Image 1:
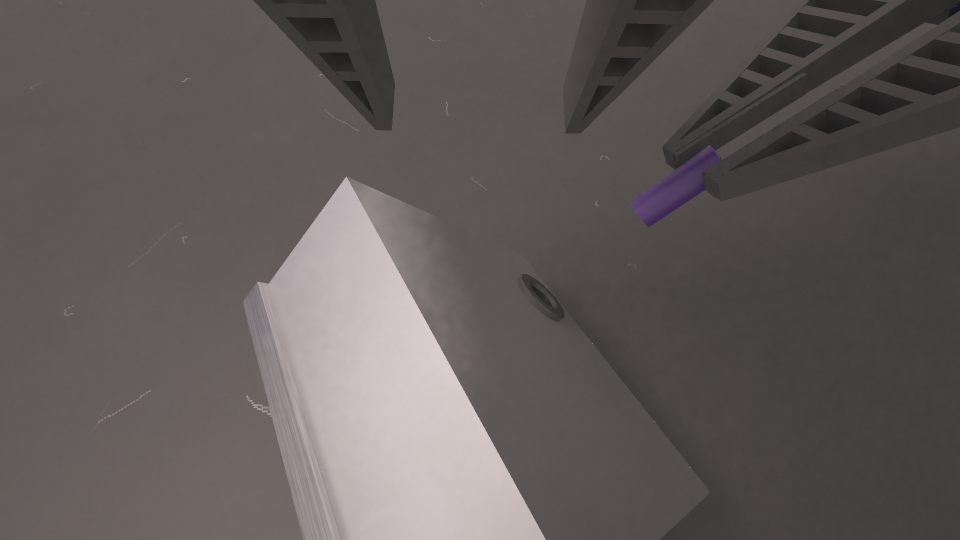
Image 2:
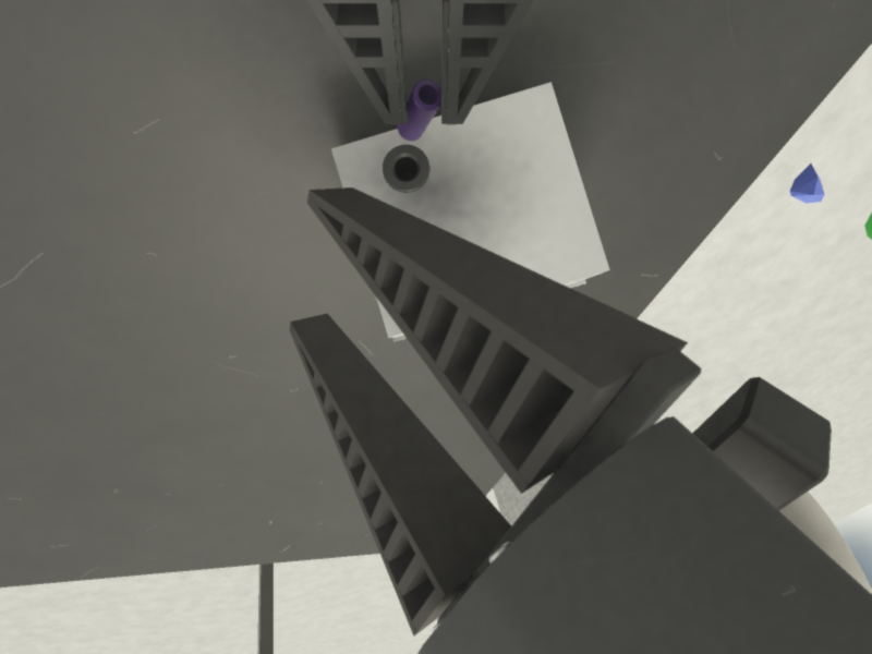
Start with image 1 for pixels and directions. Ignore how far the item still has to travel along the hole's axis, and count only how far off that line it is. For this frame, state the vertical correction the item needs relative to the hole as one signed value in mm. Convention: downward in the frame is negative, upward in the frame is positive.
+3 mm

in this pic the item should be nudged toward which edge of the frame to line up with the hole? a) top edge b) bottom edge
a

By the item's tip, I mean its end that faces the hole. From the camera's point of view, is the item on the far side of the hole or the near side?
The near side

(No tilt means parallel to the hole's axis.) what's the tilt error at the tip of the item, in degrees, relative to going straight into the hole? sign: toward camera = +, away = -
-11°

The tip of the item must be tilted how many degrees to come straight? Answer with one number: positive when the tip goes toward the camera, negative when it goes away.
+11°

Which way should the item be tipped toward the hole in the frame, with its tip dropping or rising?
dropping

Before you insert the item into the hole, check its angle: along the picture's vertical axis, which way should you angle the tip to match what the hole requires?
Down
